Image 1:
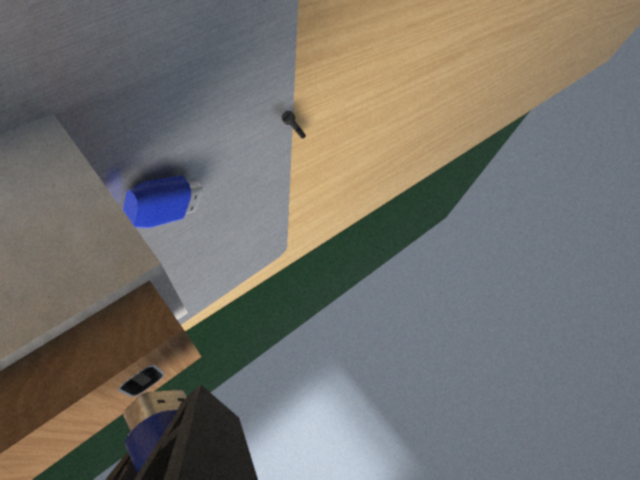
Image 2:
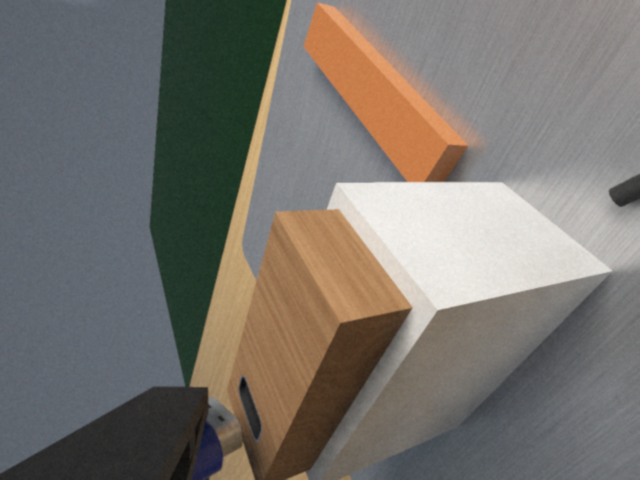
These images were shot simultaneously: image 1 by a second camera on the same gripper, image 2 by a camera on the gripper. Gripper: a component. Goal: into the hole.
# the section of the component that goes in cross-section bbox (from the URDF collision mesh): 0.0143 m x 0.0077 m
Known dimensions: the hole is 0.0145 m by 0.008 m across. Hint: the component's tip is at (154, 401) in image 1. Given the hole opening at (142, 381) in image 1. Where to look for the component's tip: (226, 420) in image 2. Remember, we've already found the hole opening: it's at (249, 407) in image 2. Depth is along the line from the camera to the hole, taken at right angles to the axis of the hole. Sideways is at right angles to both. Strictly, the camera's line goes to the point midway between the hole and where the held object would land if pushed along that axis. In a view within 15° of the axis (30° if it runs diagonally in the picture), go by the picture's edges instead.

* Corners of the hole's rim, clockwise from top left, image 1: (117, 387), (150, 364), (164, 376), (135, 396)
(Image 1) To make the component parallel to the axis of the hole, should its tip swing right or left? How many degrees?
Left, 4.1°
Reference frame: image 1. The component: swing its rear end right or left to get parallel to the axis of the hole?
Right
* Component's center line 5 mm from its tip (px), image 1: (164, 420)
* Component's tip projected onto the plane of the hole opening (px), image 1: (141, 380)
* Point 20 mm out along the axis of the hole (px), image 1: (188, 454)
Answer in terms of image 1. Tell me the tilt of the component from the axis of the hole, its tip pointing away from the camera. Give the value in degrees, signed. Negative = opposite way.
11.0
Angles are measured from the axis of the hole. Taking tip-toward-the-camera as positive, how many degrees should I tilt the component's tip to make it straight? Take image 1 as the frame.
11.0 degrees
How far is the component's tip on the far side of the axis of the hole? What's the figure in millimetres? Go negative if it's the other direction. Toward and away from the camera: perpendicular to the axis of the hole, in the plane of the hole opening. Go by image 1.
-2
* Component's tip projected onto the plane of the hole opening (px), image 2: (251, 413)
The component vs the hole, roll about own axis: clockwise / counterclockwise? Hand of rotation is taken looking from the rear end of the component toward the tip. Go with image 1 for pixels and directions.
Counterclockwise
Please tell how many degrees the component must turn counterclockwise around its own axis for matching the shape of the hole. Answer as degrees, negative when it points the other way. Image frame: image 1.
-29.6
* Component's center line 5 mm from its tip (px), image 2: (207, 430)
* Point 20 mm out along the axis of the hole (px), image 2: (163, 433)
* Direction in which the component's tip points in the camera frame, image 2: [0.74, -0.17, 0.65]
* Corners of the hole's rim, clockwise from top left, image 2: (243, 373), (262, 427), (256, 443), (238, 390)
